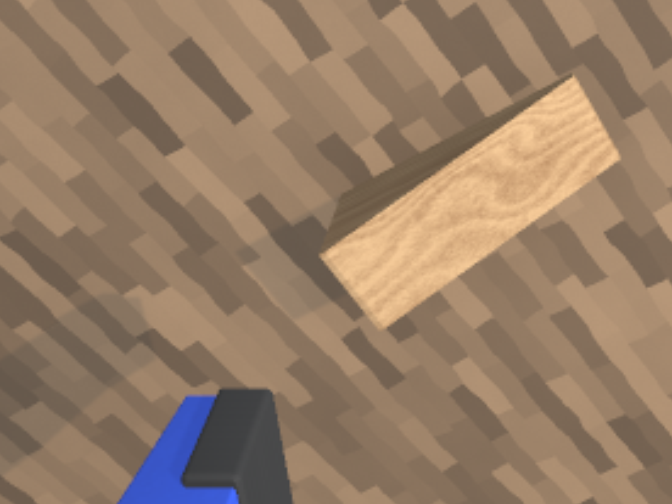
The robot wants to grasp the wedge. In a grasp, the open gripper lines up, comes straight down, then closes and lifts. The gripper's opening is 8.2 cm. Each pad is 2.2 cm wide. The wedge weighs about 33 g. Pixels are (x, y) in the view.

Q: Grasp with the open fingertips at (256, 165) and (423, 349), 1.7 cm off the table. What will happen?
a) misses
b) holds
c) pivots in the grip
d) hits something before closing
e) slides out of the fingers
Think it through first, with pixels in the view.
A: Way in: clear.
The fingers overlap it by 2.1 cm from their tips.
Width at the pads: 3.1 cm
Once gripped, the pads press on it head-on.
Weight: about 33 g
Center of mass: (443, 210), 2.9 cm horizontally from the middle of where it's gripped
The pads can hold that.
Answer: b
